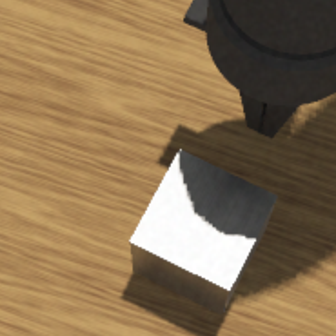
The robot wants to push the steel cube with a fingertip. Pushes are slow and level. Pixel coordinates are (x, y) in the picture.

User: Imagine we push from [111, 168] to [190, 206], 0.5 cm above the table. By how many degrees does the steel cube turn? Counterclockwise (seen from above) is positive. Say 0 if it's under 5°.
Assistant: -22

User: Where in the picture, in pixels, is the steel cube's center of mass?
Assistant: [201, 235]

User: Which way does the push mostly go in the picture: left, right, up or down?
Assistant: right
